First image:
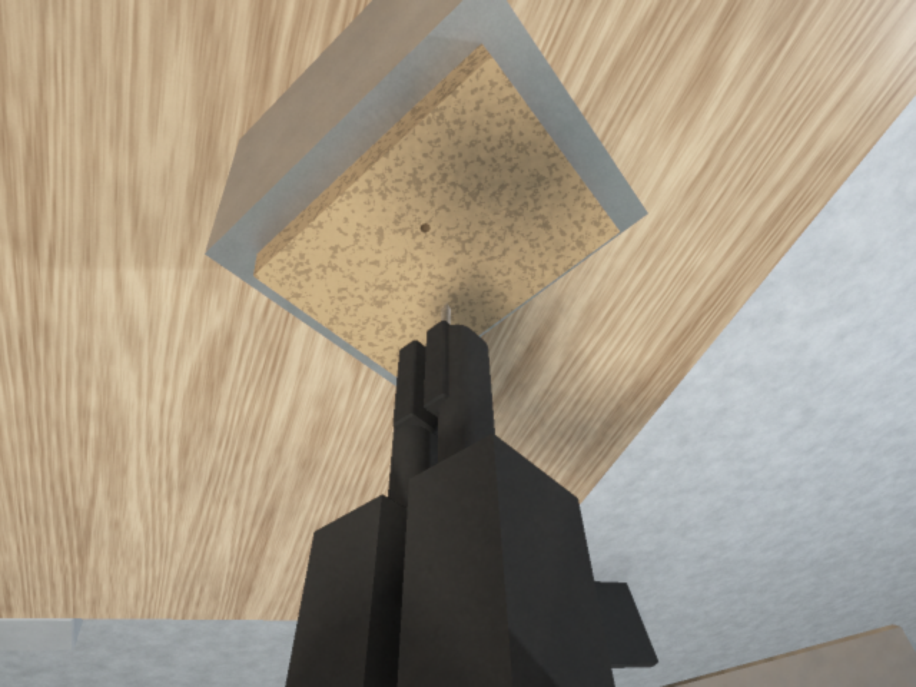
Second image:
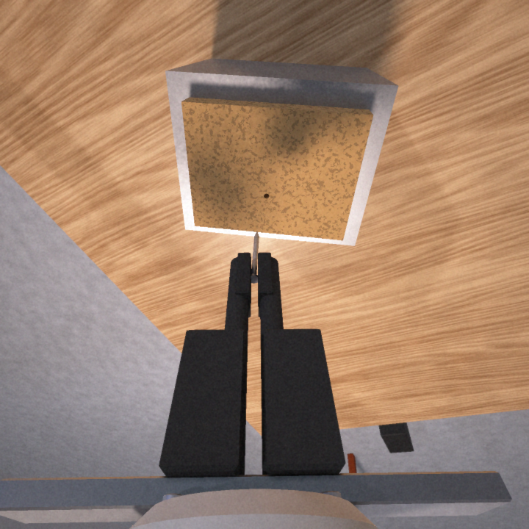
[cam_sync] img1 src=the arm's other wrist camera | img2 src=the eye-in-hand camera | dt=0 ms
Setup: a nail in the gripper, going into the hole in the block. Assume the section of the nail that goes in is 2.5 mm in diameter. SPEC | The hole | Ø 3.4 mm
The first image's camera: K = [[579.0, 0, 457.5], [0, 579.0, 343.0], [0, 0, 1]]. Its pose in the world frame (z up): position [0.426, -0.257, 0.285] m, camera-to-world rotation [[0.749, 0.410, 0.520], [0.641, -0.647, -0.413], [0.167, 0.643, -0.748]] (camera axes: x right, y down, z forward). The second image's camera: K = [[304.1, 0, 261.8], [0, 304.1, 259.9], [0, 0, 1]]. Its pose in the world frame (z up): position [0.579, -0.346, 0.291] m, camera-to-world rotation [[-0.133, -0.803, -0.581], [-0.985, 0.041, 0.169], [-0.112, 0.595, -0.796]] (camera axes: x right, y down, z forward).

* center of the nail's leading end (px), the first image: x=446, y=303
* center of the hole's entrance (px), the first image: x=425, y=228
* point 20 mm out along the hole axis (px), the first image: x=433, y=260
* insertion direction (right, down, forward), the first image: [-0.17, -0.64, 0.75]
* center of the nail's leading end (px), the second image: x=257, y=230
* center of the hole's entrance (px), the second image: x=266, y=196
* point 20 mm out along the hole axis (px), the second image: x=262, y=211
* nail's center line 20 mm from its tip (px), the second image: x=254, y=260
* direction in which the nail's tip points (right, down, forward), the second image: [0.04, -0.74, 0.67]
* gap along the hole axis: 42.0 mm
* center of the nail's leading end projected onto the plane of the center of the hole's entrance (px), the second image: x=265, y=195
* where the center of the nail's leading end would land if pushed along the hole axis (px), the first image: x=426, y=227

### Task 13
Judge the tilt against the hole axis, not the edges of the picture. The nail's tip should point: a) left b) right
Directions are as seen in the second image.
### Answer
b

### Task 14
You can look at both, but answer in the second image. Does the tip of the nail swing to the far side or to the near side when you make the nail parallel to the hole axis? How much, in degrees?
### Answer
10 degrees to the far side

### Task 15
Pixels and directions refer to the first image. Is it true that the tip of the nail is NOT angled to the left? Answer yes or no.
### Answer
yes
